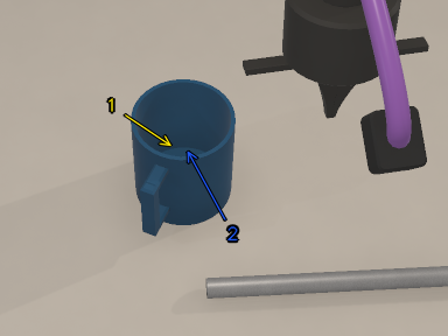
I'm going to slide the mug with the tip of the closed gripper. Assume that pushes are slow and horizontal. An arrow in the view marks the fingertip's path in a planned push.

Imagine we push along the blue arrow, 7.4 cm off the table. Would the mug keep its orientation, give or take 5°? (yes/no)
yes
